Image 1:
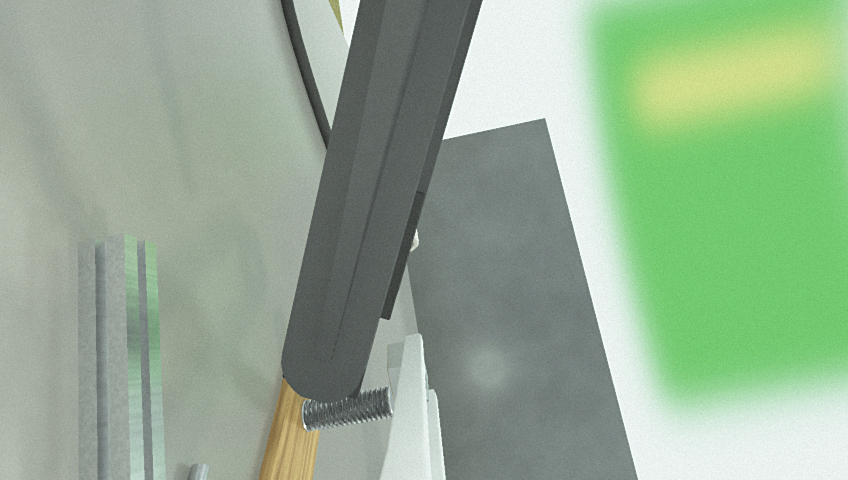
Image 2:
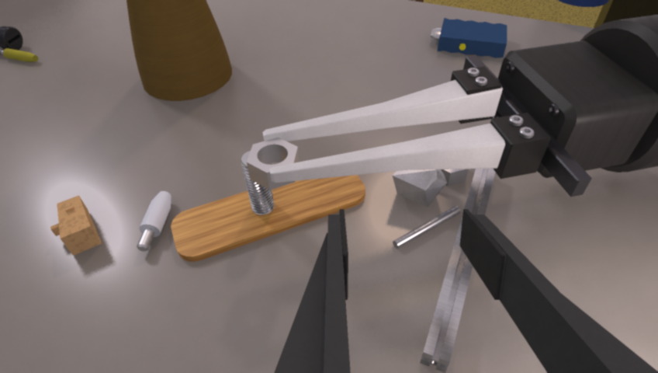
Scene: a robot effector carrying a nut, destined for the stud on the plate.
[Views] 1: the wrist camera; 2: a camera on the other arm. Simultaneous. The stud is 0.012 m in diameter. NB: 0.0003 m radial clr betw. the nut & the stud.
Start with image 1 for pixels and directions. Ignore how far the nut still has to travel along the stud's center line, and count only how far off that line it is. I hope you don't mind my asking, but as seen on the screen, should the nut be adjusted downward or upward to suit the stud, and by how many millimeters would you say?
Downward, 9 mm
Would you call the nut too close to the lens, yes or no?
Yes
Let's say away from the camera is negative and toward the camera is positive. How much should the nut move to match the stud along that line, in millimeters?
-17 mm
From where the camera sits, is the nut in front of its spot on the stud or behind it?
in front
